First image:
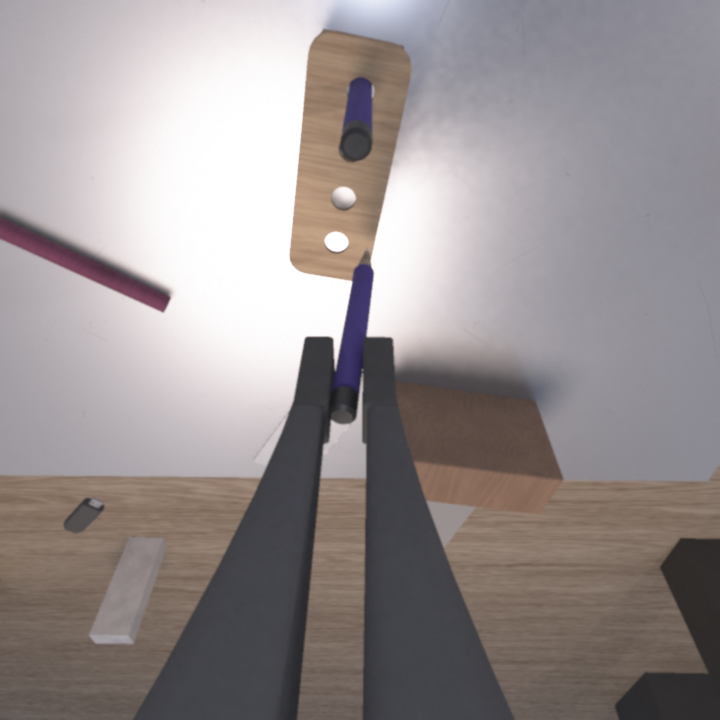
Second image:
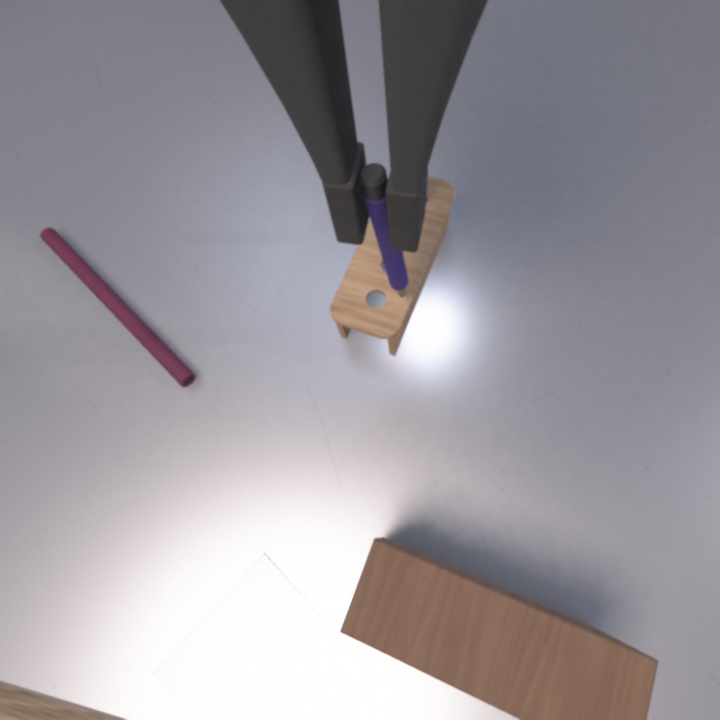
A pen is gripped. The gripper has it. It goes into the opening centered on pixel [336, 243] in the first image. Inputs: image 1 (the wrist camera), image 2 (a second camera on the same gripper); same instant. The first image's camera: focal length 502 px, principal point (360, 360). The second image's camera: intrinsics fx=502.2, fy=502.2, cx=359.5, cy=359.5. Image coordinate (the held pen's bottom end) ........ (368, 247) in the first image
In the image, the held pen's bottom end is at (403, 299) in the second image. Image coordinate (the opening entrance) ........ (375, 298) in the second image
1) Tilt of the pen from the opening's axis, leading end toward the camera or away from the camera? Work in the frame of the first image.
Toward

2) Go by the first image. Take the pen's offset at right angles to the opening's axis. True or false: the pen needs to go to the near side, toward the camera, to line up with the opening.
False

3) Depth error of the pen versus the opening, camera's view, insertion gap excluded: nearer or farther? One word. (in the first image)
nearer

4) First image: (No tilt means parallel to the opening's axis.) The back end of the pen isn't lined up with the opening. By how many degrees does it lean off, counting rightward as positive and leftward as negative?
-4°

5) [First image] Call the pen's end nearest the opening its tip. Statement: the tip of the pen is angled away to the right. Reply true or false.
true
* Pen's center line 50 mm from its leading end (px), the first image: (355, 330)
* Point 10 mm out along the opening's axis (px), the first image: (334, 255)
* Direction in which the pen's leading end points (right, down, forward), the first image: [0.09, -0.68, 0.73]
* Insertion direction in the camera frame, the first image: [0.02, -0.64, 0.77]
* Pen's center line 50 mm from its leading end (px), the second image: (388, 239)
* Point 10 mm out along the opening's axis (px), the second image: (374, 288)
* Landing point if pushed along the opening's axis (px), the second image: (403, 302)
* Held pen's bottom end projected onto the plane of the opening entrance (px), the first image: (368, 243)
